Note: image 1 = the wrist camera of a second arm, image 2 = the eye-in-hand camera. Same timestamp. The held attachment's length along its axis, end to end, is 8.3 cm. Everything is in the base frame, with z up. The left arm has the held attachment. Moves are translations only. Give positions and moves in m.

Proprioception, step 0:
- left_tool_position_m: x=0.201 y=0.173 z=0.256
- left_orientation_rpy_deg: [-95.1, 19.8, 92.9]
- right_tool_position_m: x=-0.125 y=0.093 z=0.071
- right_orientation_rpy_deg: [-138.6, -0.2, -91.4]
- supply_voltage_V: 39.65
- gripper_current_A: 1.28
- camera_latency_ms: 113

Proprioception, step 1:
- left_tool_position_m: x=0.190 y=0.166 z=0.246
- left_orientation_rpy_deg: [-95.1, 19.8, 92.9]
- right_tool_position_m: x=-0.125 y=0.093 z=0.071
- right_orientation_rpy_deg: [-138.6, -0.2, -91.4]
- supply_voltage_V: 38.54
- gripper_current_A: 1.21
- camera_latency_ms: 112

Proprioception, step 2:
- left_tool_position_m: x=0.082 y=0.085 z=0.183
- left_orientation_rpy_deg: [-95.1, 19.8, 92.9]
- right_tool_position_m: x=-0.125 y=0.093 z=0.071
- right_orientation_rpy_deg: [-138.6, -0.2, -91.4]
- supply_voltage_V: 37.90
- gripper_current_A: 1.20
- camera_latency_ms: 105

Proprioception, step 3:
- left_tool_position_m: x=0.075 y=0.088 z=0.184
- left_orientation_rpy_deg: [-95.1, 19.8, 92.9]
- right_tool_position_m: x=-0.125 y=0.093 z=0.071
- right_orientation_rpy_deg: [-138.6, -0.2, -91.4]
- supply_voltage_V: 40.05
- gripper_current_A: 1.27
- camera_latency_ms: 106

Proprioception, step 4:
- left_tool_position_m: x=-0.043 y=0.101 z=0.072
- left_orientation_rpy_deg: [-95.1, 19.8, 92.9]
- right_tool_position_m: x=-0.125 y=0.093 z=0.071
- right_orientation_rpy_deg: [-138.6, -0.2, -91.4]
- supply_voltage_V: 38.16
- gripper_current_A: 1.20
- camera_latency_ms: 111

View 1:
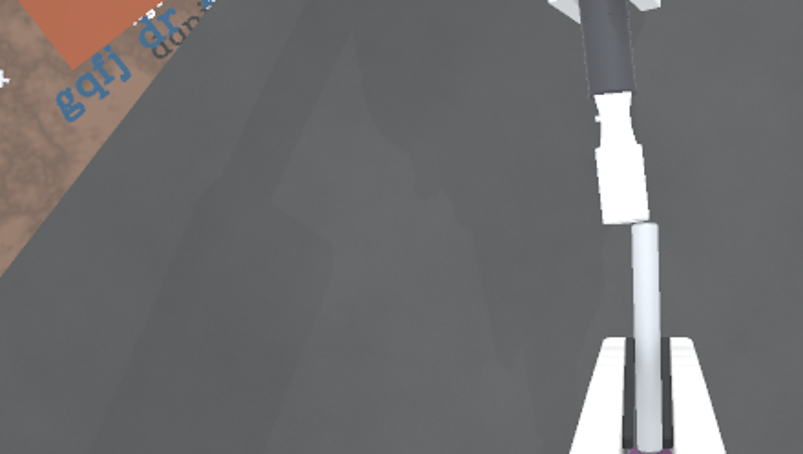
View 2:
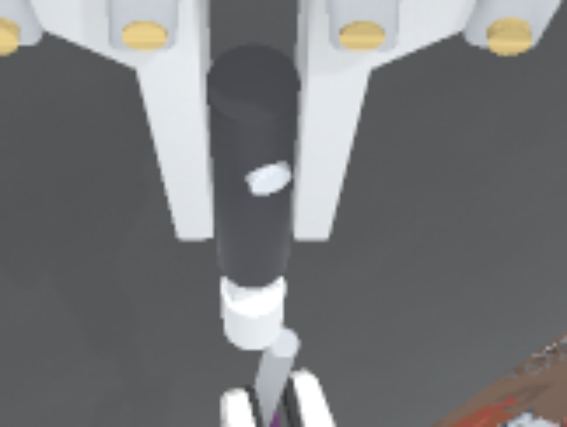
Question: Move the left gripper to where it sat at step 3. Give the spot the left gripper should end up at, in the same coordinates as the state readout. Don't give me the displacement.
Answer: x=0.075 y=0.088 z=0.184
